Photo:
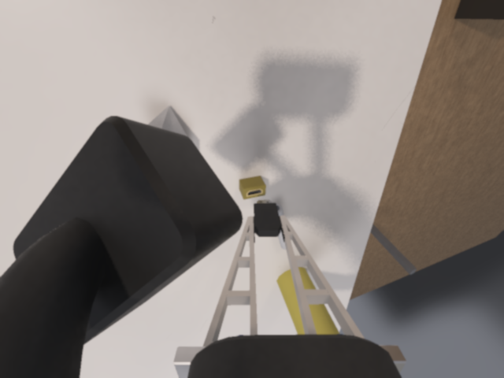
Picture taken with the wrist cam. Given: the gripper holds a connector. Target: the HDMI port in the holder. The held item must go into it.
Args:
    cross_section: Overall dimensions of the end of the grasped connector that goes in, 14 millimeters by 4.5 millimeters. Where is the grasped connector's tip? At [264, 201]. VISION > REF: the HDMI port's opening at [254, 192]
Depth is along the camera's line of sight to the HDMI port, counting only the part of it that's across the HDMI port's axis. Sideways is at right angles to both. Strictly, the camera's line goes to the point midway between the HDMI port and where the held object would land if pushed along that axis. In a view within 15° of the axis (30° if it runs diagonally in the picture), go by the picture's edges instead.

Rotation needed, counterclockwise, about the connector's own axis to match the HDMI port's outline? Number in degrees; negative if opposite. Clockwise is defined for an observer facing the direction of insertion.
0
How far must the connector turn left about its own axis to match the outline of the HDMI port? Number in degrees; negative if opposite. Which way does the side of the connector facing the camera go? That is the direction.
0
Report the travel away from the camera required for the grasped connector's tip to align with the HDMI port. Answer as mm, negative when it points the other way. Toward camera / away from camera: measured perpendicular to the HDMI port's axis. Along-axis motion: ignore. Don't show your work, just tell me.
-4.2
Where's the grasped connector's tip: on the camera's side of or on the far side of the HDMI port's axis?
Far side
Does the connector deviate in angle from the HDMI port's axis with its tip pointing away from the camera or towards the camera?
Away
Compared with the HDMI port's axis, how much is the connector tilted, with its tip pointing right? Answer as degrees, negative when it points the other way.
10
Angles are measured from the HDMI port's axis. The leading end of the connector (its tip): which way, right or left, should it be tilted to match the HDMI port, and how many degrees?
Left, 10°
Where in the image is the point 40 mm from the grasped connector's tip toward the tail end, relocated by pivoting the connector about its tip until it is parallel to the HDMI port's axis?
[281, 235]
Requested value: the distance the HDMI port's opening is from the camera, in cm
20.5 cm
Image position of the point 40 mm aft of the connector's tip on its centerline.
[267, 228]
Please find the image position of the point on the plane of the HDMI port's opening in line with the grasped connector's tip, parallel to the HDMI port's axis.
[259, 193]
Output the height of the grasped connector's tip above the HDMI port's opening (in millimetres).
12.6 mm
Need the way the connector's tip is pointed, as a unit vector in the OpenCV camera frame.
[0.01, -0.44, 0.90]
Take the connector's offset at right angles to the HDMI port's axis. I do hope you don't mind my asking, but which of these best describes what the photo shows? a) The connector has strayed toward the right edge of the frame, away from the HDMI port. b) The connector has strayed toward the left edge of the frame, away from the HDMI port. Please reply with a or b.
a
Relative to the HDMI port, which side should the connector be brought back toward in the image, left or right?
Left
